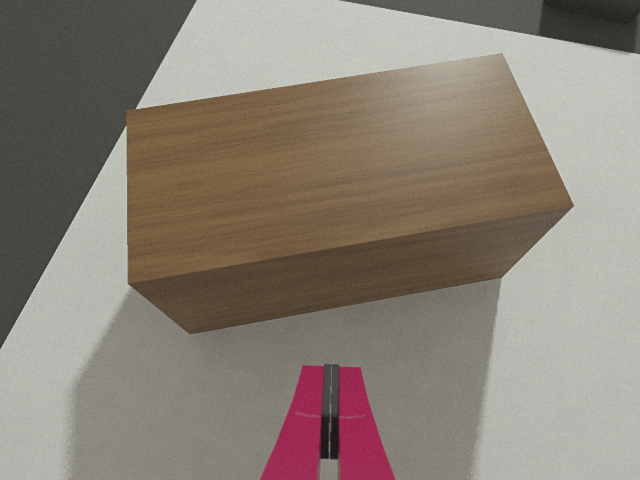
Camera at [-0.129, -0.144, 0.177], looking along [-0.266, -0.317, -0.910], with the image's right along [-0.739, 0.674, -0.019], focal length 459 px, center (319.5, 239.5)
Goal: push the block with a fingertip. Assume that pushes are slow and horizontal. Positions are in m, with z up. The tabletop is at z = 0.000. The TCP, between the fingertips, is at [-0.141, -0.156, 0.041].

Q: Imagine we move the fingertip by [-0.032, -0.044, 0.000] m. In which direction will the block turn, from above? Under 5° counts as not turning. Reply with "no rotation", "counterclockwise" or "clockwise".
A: clockwise

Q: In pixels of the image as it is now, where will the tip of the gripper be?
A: [312, 215]

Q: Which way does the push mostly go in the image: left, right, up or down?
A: up

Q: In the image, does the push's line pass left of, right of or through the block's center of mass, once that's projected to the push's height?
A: Left of it

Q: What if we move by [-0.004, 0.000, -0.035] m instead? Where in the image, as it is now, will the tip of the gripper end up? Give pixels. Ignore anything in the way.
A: [338, 389]
